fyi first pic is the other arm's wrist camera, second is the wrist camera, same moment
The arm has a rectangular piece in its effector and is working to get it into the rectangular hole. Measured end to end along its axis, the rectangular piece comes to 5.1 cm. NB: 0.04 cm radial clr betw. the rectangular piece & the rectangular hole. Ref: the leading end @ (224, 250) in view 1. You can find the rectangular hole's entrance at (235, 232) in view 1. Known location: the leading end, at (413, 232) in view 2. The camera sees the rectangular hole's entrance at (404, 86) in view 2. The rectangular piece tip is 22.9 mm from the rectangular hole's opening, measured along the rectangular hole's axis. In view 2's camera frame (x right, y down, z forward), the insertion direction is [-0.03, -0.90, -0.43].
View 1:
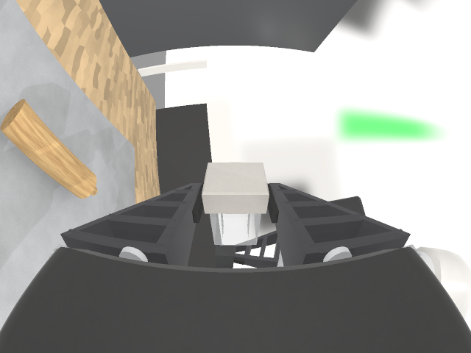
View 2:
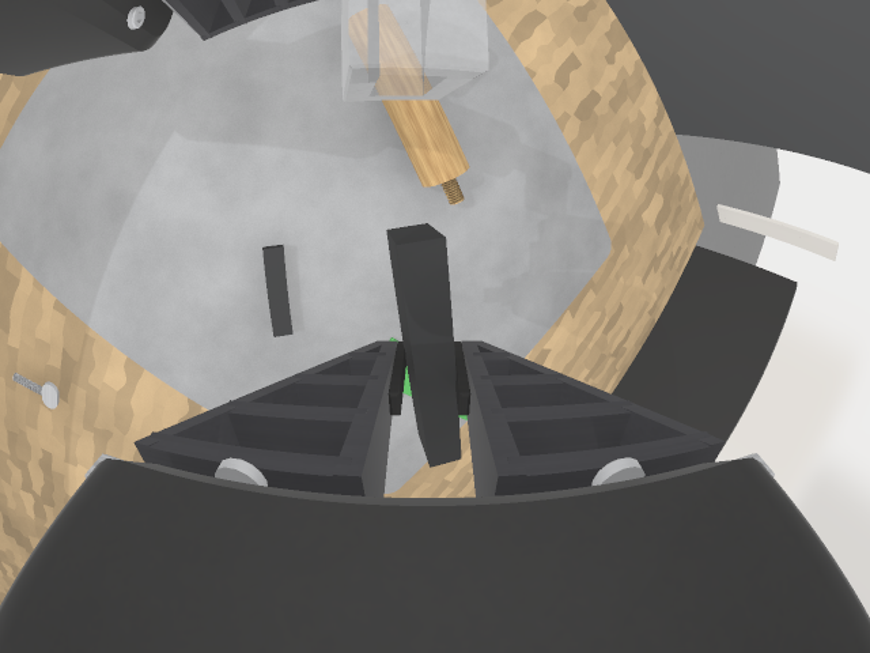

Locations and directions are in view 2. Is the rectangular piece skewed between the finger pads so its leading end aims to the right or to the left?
left
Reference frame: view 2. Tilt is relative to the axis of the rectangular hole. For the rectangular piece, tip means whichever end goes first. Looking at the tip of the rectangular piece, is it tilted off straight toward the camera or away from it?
Toward
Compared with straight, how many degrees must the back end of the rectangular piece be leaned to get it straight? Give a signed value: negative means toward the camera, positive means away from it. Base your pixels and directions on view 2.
-3°
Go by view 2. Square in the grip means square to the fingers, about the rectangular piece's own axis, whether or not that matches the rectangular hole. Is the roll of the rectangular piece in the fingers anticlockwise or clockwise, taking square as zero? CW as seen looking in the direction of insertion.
clockwise
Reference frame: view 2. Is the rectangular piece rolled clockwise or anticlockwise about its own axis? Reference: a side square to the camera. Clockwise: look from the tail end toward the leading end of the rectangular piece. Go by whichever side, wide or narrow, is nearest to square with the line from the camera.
clockwise
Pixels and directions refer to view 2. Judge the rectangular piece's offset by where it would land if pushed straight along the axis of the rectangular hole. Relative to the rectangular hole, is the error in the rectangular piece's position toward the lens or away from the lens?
Away from the lens
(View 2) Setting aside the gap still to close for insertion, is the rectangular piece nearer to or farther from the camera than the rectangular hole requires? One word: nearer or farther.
farther
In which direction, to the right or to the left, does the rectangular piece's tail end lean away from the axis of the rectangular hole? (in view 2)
right
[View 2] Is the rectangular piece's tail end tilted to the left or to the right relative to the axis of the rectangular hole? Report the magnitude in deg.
4° right
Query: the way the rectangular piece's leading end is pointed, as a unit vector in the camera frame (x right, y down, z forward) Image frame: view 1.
[0.04, -0.73, -0.68]
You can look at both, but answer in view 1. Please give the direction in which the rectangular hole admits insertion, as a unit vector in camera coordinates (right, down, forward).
[0.00, -0.78, -0.62]
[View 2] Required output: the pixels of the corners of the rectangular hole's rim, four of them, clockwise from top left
(379, 75), (447, 76), (422, 95), (368, 96)
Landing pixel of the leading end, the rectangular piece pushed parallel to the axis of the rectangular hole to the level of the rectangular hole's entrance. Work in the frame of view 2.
(408, 95)
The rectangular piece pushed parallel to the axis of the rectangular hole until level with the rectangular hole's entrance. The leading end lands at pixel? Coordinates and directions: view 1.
(223, 228)
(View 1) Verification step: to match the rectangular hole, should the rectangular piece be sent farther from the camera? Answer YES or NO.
NO
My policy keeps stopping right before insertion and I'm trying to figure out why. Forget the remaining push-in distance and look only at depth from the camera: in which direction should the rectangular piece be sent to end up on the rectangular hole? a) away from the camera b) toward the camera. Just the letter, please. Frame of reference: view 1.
b
